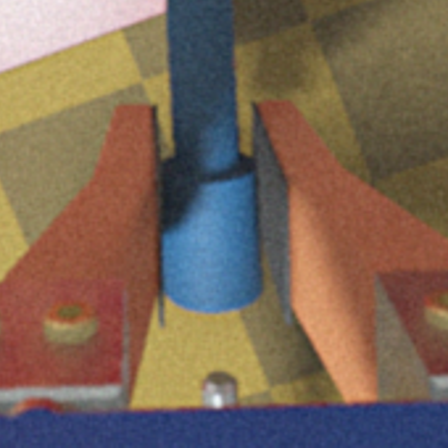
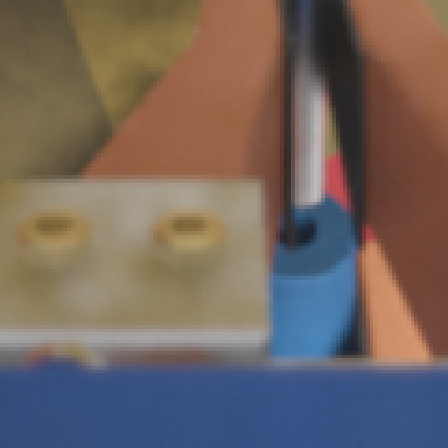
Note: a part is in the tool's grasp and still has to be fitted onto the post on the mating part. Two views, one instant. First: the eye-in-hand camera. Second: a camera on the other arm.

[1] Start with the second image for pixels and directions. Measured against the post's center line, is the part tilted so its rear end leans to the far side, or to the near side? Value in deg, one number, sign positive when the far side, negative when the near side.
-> 2
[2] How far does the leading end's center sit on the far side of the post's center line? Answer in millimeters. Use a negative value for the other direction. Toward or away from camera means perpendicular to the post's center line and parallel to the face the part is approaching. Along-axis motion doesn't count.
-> 6
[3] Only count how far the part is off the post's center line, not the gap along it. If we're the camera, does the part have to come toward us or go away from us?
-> toward us
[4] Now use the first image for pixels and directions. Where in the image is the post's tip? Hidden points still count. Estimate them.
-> x=219, y=377
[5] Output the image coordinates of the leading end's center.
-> x=213, y=288
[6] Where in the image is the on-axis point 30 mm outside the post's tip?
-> x=207, y=176
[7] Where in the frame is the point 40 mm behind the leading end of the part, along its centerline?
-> x=199, y=28
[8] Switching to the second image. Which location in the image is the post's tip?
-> x=300, y=194
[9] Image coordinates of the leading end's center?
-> x=294, y=228
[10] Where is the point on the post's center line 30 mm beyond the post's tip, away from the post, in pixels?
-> x=296, y=392
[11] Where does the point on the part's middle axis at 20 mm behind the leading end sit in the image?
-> x=291, y=350
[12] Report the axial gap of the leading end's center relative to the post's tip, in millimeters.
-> 10 mm
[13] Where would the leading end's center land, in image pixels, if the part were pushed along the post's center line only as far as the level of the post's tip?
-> x=295, y=160
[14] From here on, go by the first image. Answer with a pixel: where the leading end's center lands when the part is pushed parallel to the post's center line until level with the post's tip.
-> x=217, y=355
